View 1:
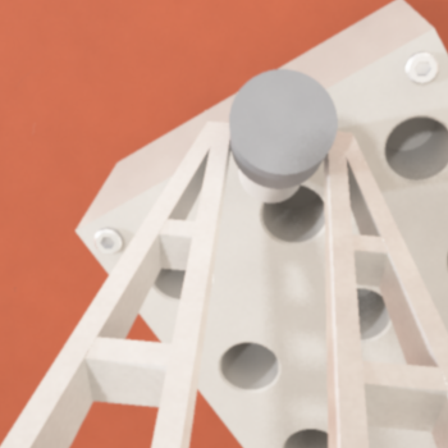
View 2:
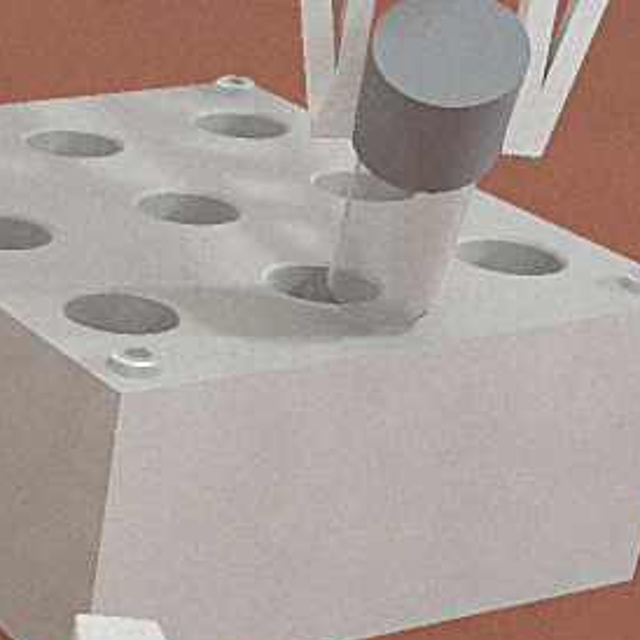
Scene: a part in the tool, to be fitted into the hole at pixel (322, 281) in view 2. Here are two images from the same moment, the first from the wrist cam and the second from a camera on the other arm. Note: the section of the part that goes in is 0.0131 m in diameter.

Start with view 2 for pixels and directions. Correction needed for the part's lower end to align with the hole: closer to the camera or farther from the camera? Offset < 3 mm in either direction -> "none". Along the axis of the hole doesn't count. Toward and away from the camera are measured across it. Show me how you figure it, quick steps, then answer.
View 2: tip at (382, 286), hole at (322, 281)
View 1: tip at (270, 171), hole at (294, 215)
Let g be the gap along the axis, d the offset away from view 2's camera, and s the offset to the right in view 2
s ≈ 7.1 mm
In view 2 it looks 0.4 mm out along the axis: 0.94 g + 0.34 d = 0.4
In view 1 it looks -8.9 mm out along the axis: 0.45 g + 0.87 d - 0.2 s = -8.9
Solving: g = 4.3 mm, d = -10.8 mm
=> Farther
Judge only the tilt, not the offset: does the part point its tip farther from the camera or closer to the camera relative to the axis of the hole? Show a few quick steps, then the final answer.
If it were straight, the part would be seen about 70° from end-on
It's seen about 37° from end-on
Its back end leans 70 - 37 = 33° closer to the camera, so its tip points farther from the camera
=> Farther
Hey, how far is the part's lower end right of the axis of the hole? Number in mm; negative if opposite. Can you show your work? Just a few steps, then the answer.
Tip at (382, 286), hole at (322, 281)
Gap along the axis ≈ 4.3 mm
Pushed straight in, it lands at (375, 320)
Its miss has a component of 59.6 px right
Scale that way ≈ 8.4 px/mm
Offset = 59.6 / 8.4 = 7.1 mm
=> +7.1
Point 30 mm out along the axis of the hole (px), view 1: (296, 292)
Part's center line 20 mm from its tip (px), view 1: (275, 151)
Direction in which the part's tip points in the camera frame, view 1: [-0.01, 0.21, 0.98]
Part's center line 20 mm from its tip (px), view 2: (413, 178)
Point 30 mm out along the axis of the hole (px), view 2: (367, 40)
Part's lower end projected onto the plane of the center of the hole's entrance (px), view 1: (271, 163)
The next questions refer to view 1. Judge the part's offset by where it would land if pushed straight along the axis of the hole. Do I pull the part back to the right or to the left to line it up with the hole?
right
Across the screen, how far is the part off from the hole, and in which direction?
5.0 mm to the left
